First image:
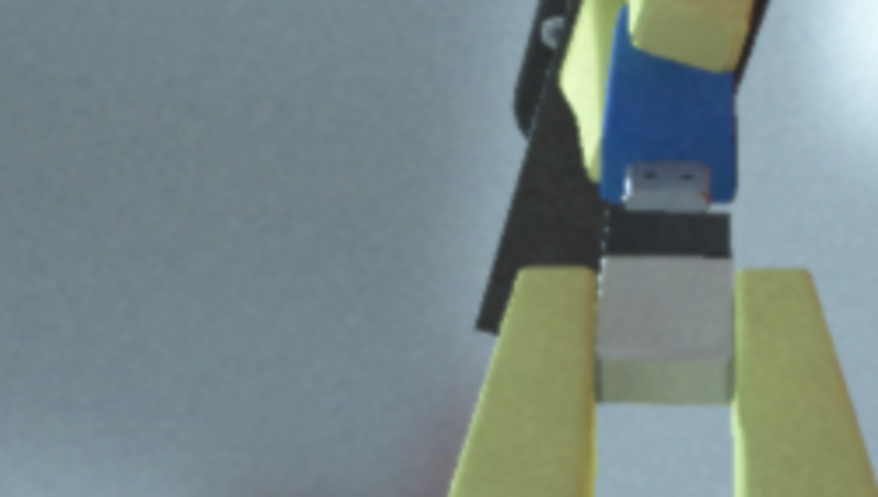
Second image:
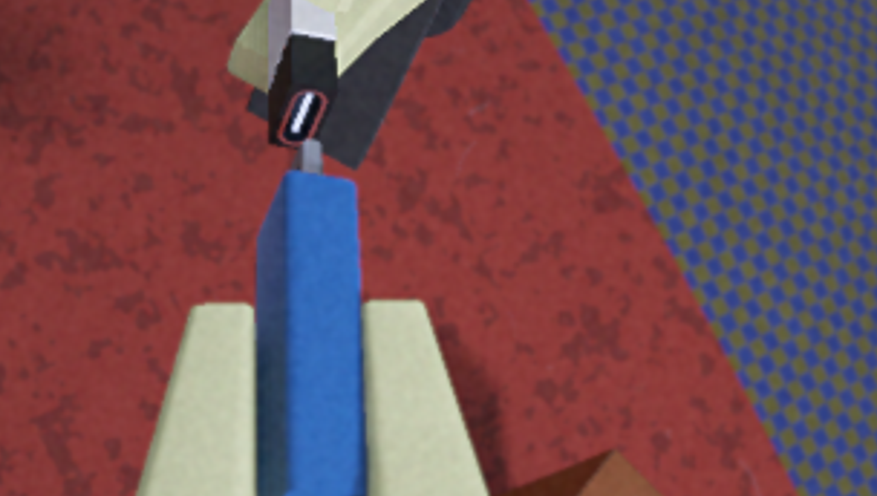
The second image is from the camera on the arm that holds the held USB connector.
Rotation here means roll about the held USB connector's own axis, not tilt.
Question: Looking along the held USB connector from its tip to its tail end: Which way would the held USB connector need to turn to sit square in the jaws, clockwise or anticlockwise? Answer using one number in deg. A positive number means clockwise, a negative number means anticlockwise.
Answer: 16

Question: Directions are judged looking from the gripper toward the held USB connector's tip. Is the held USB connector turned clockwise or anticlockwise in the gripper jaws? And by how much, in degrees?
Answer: clockwise, 16°

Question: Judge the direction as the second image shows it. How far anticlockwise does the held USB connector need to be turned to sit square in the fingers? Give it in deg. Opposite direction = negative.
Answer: 16

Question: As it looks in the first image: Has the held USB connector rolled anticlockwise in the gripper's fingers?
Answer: yes

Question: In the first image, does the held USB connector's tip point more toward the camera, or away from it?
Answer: toward
